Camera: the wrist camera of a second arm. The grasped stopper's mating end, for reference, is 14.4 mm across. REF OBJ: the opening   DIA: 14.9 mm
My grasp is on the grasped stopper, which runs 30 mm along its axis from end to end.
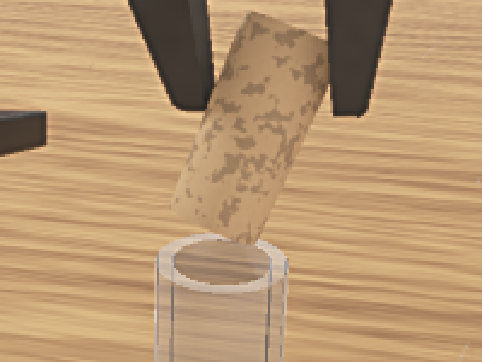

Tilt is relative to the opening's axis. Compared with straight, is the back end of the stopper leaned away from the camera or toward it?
Away from the camera

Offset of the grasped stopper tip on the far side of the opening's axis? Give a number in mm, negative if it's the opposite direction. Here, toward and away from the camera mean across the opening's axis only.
-6

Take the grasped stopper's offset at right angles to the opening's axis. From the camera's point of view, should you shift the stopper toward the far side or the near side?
The far side

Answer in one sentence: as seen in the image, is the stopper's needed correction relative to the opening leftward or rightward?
Its needed correction is rightward.

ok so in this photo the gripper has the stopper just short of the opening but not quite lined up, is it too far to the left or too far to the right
too far to the left

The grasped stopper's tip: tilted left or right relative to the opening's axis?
Left
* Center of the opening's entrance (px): (222, 261)
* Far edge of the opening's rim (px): (222, 239)
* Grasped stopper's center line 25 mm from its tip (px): (282, 60)
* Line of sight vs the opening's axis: 64°
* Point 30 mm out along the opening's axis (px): (229, 66)
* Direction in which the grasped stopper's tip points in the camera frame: [-0.39, 0.92, -0.01]
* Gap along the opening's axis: 8 mm
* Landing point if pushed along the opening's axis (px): (210, 278)
